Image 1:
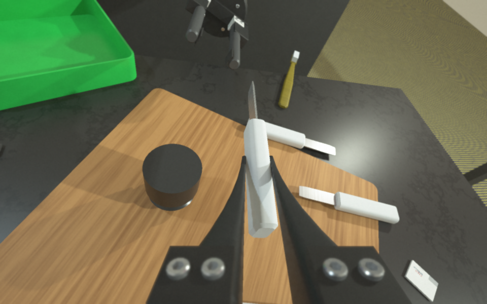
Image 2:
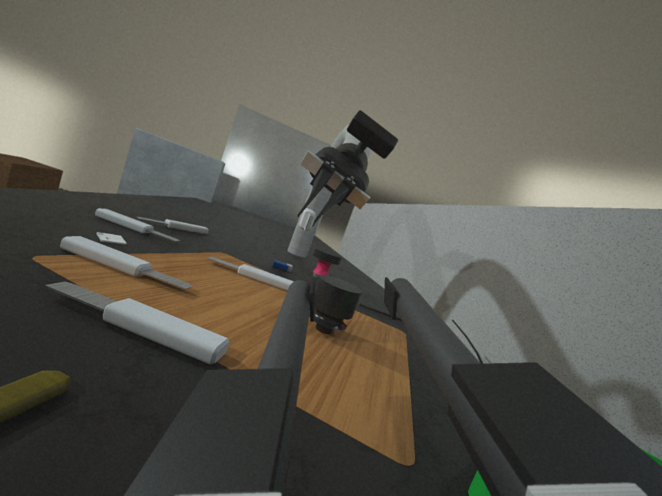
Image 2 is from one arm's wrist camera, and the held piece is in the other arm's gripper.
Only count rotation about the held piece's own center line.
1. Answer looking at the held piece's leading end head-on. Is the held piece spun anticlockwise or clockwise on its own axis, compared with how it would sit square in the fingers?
anticlockwise
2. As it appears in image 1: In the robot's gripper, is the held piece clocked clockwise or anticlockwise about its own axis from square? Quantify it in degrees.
clockwise, 16 degrees
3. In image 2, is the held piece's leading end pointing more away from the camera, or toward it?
toward
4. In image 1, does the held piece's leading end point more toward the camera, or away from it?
away
